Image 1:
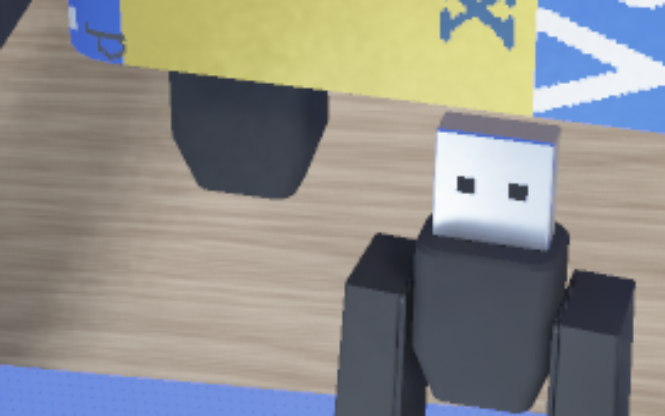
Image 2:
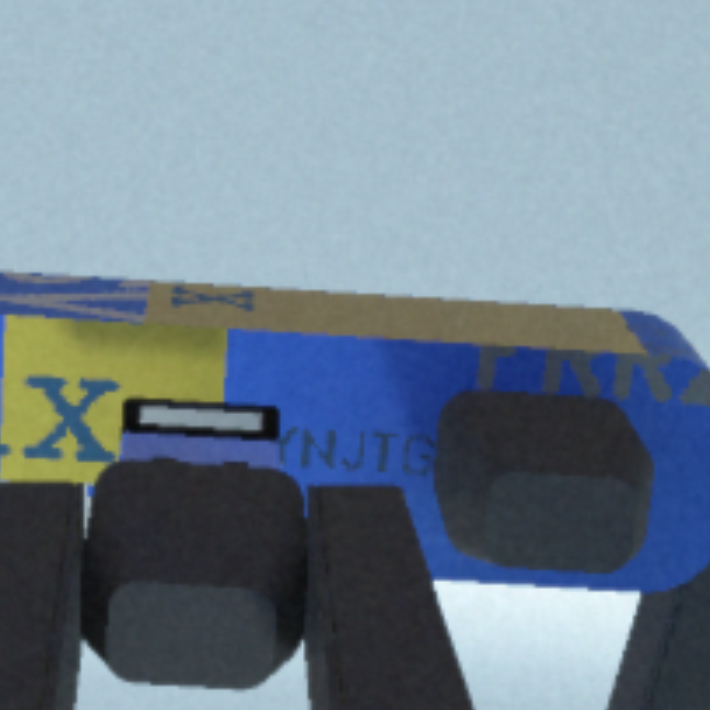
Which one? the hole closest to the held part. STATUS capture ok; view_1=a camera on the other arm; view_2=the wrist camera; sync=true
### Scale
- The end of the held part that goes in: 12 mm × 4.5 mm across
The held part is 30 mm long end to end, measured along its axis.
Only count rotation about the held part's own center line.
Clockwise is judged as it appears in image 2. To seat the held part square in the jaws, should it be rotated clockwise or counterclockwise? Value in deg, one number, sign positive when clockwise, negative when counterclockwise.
-3
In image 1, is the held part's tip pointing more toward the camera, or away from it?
Toward
